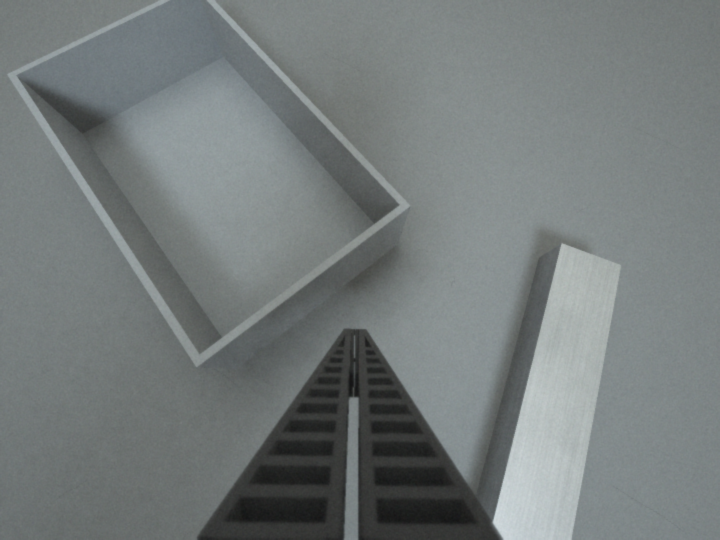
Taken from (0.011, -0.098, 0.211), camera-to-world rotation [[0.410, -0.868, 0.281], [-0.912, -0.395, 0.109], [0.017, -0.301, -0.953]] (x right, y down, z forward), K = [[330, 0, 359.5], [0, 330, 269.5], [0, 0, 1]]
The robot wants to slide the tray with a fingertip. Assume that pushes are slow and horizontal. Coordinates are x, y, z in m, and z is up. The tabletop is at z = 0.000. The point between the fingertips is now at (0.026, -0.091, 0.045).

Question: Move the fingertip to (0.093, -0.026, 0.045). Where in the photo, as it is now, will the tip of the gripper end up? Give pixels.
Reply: (299, 182)

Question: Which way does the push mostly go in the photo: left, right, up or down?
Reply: up

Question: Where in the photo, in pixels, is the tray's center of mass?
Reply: (221, 172)

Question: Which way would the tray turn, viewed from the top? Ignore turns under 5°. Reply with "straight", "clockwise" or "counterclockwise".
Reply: counterclockwise

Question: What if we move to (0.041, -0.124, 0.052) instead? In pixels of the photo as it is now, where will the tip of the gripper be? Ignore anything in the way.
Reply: (431, 337)

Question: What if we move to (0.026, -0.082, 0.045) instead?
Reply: (338, 331)
